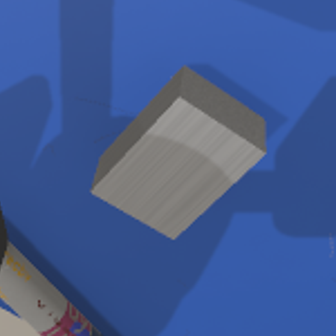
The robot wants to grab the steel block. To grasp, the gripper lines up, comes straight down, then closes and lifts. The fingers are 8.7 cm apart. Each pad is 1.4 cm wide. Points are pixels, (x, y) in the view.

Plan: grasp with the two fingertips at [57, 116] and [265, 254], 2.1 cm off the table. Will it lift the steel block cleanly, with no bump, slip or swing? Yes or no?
No
